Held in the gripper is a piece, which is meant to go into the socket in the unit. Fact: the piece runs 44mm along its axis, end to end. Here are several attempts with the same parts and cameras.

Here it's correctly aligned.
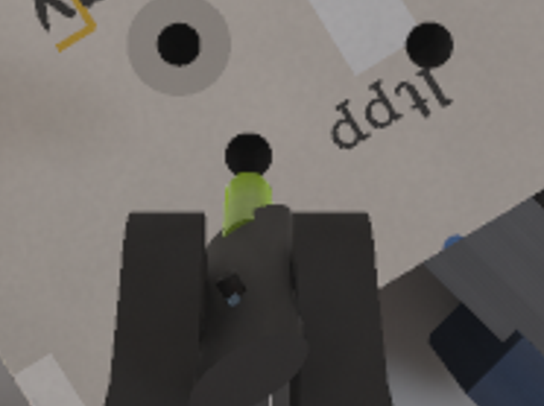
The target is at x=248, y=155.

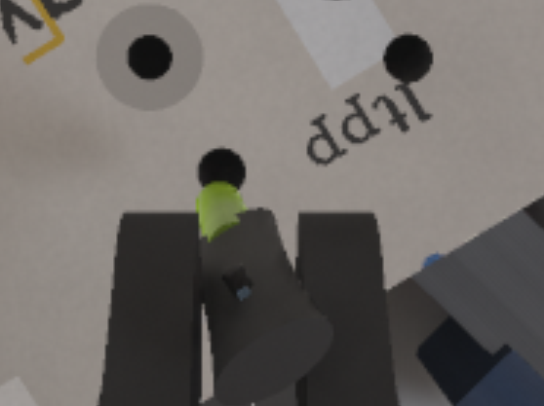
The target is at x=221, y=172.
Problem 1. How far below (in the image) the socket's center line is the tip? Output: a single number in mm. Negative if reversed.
0.2
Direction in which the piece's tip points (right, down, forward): [-0.09, -0.02, 1.00]

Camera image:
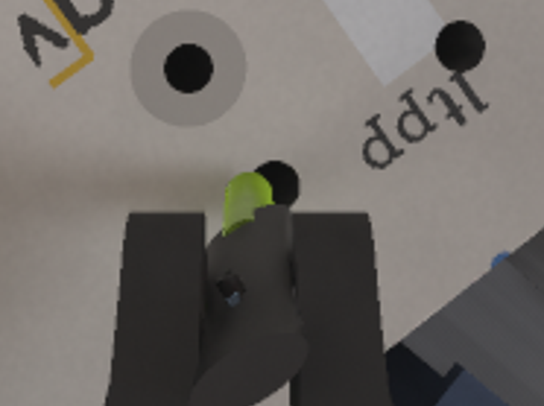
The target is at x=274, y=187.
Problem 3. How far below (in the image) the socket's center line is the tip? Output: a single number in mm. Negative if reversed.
0.5
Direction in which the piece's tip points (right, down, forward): [0.00, -0.06, 1.00]

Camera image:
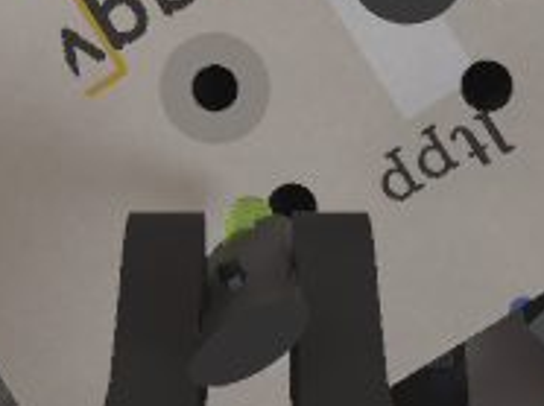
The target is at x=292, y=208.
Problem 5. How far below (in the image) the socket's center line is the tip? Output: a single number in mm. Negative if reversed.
-0.1
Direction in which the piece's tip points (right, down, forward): [0.00, 0.03, 1.00]

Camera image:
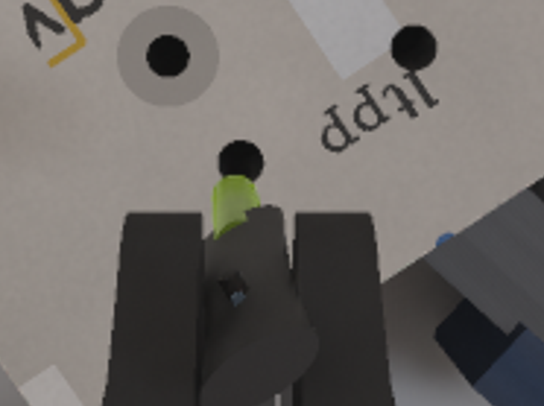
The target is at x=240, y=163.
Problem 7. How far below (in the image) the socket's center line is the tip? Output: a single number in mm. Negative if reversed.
-1.0
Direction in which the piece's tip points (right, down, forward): [-0.04, -0.05, 1.00]

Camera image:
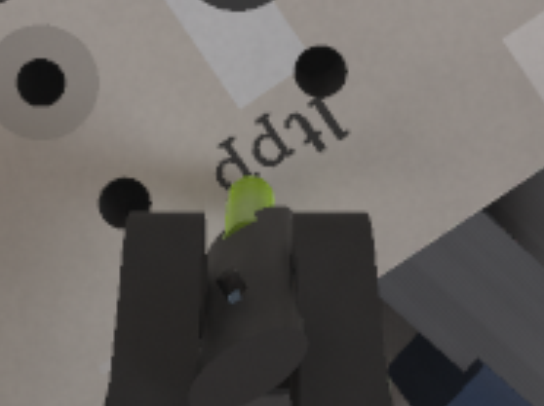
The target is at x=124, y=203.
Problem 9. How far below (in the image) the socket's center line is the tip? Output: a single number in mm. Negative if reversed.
-0.7
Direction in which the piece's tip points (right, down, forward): [0.01, -0.05, 1.00]

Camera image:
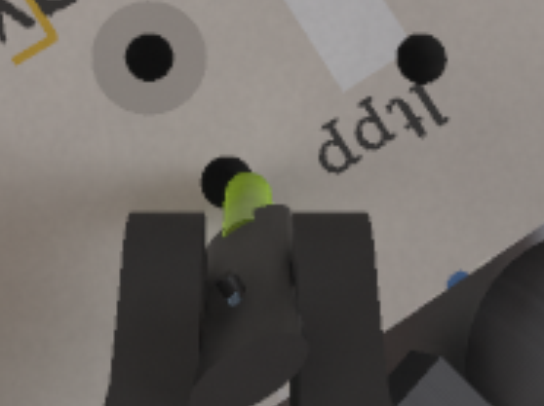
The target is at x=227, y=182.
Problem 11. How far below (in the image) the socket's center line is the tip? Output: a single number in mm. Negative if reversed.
1.1
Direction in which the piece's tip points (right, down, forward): [0.00, -0.06, 1.00]

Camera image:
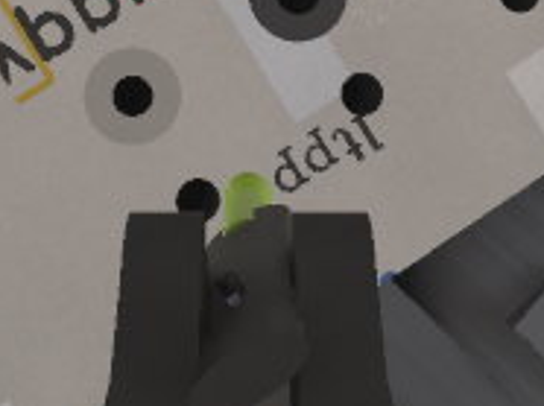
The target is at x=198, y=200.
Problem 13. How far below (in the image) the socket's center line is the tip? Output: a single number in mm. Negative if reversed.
-2.8
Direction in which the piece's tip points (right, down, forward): [0.00, -0.06, 1.00]
